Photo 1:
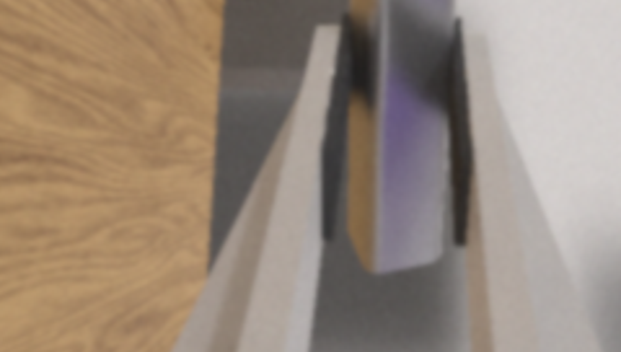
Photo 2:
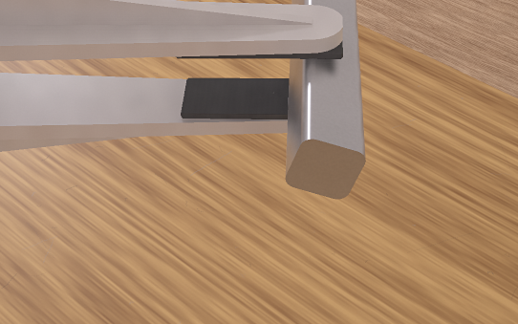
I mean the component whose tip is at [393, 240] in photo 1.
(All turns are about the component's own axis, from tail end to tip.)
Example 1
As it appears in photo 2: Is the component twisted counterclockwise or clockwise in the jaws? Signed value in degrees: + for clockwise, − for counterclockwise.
+20
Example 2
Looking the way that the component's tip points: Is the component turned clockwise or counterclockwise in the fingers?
Counterclockwise
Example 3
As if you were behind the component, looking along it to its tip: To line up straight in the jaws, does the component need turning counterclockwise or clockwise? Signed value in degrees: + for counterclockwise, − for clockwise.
-20
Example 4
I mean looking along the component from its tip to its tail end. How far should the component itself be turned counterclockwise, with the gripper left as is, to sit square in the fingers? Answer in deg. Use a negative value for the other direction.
+20
